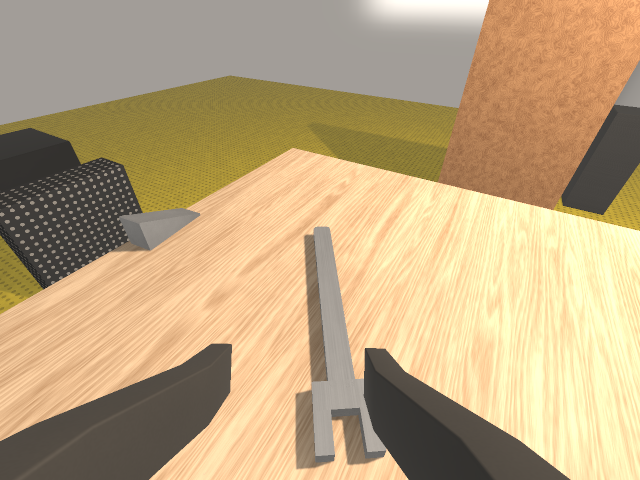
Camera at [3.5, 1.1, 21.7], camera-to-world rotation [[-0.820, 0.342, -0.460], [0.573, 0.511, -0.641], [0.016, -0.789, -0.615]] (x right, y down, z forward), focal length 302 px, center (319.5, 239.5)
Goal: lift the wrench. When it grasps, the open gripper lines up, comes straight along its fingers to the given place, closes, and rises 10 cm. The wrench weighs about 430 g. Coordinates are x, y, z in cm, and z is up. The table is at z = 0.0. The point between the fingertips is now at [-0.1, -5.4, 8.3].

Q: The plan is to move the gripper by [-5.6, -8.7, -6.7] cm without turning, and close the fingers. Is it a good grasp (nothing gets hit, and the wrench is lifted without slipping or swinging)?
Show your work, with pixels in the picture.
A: Open fingertips: [266, 296] and [337, 298]
Their height above the table: 1.6 cm
Way in: a finger hits the wrench at [344, 313].
Answer: No.

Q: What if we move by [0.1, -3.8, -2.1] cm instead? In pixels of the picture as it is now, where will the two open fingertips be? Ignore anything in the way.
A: [210, 338] and [315, 341]

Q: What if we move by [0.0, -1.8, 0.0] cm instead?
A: [217, 340] and [340, 344]
